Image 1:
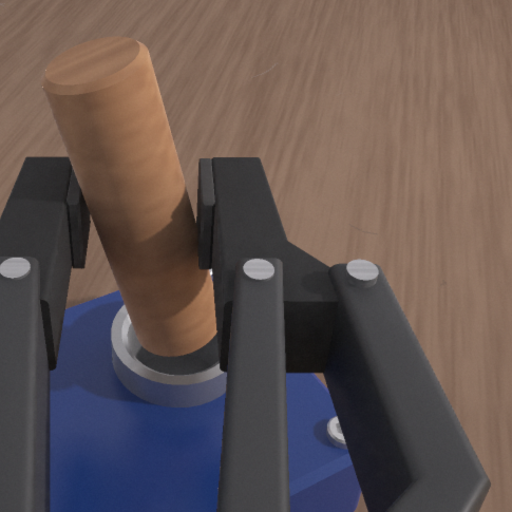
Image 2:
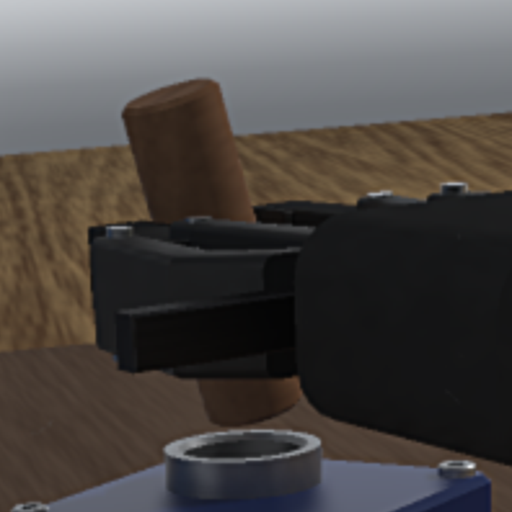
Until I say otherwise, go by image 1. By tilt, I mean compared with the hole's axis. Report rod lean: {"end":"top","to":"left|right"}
{"end":"top","to":"left"}

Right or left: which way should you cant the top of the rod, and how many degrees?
Right, 14 degrees

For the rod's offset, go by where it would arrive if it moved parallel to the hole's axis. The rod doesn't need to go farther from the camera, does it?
Yes, it does.

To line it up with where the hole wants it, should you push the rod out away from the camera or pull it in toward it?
Push out
